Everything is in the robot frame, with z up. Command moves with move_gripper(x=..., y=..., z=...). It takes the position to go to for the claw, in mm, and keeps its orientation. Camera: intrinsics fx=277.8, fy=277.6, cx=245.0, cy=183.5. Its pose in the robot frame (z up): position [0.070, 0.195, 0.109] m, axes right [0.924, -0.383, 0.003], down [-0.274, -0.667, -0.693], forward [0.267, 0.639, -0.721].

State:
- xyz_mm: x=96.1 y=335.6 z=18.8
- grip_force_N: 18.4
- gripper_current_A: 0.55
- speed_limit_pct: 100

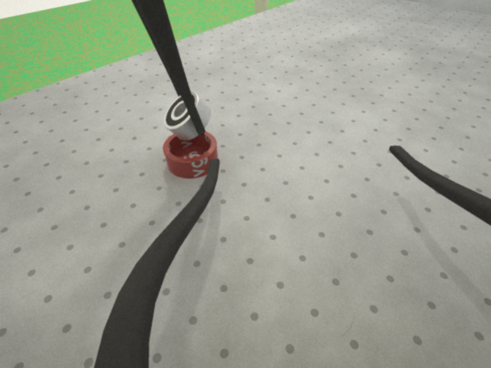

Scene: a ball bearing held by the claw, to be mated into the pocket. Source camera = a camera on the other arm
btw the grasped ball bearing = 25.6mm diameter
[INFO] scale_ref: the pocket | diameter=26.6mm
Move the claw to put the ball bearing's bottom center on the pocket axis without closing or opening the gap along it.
move_gripper(x=91.5, y=335.2, z=18.8)
